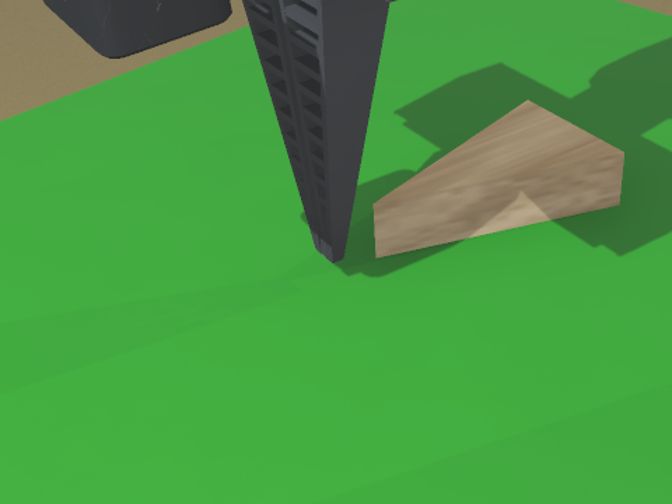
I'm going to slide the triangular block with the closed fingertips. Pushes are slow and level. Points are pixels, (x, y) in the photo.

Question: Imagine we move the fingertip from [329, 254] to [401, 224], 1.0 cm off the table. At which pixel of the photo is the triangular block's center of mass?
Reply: [511, 175]

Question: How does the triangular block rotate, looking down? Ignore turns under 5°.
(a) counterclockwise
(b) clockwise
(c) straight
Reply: c
